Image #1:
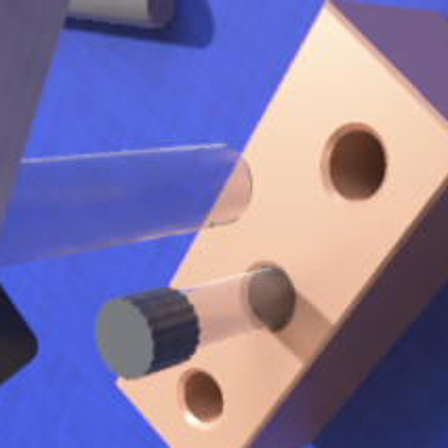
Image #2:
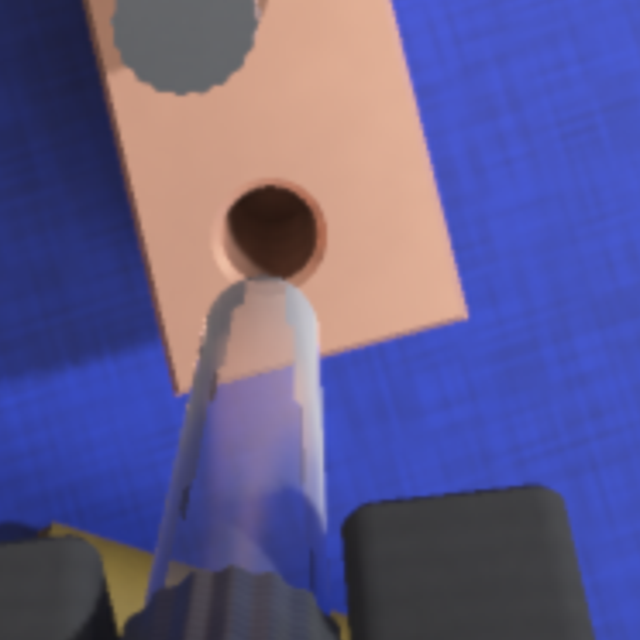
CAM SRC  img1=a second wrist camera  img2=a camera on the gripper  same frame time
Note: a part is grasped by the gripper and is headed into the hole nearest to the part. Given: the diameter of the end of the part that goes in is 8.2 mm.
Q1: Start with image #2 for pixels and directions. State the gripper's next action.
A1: It's lined up and straight, so slide it straight in.
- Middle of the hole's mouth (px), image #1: (353, 166)
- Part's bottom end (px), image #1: (225, 184)
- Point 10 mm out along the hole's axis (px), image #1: (312, 172)
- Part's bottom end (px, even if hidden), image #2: (261, 330)
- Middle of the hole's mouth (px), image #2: (269, 236)
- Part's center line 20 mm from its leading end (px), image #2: (251, 438)
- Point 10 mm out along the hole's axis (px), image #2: (267, 265)
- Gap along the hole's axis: 27.6 mm
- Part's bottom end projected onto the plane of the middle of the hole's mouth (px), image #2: (269, 237)
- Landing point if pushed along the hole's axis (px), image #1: (354, 166)
